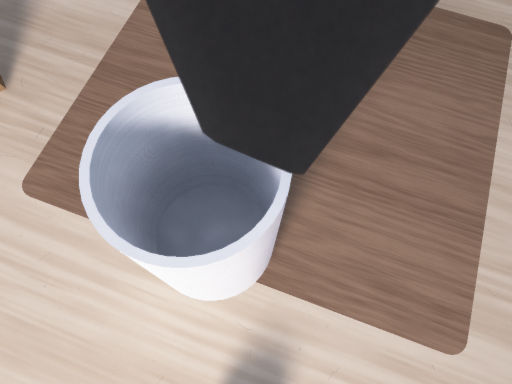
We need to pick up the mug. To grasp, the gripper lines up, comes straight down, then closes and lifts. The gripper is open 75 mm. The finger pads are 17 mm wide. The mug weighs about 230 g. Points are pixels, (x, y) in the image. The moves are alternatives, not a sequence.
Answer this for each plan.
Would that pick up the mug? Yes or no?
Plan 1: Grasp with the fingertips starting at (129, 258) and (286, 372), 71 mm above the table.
No
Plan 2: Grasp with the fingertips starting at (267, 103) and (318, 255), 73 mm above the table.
Yes
